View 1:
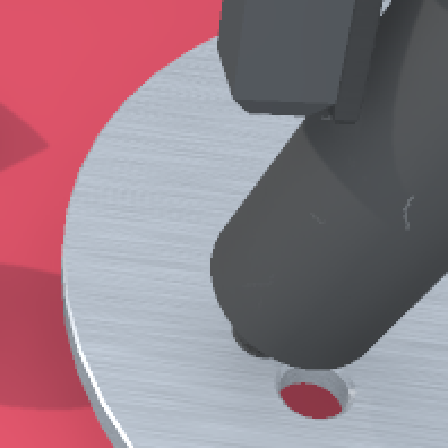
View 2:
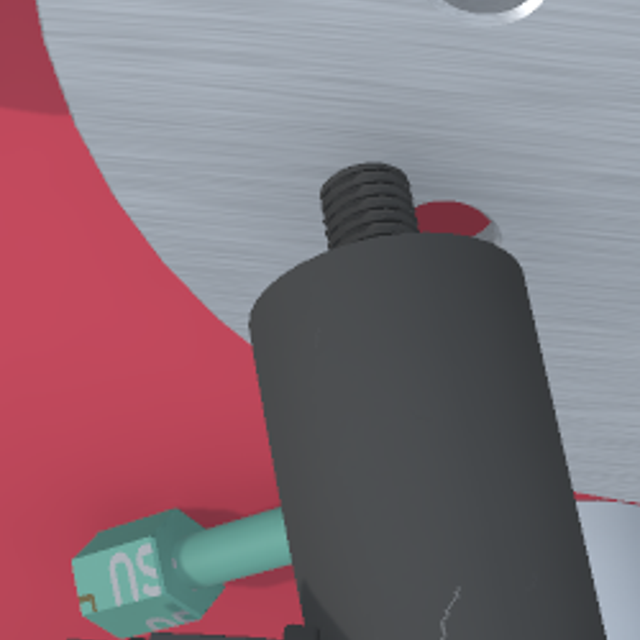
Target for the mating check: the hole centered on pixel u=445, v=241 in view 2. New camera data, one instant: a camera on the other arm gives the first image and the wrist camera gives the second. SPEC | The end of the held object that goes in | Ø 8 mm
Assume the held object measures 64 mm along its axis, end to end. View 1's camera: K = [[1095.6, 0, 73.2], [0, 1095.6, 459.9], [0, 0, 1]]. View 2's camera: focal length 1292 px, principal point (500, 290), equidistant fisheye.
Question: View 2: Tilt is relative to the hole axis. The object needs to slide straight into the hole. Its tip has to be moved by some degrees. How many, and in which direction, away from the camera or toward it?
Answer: 11.7 degrees, away from the camera.

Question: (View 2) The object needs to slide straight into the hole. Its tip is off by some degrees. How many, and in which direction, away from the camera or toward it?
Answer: 11.7 degrees, toward the camera.

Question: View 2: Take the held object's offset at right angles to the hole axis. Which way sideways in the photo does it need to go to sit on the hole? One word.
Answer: right

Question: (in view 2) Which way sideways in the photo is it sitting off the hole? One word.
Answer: left

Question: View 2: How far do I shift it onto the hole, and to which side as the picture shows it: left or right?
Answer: 7.6 mm to the right

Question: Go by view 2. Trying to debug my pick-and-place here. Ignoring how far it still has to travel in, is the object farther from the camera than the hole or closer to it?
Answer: Closer

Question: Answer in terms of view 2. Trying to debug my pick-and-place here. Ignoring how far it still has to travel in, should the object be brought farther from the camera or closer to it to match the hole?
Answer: Farther

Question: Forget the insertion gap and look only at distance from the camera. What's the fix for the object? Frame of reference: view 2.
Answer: Move it away from the camera.

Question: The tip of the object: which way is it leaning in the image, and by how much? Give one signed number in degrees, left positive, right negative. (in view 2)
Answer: 14.5°

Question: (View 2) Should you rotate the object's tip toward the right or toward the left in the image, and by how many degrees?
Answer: Toward the right, 14.5°

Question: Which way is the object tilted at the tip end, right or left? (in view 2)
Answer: Left
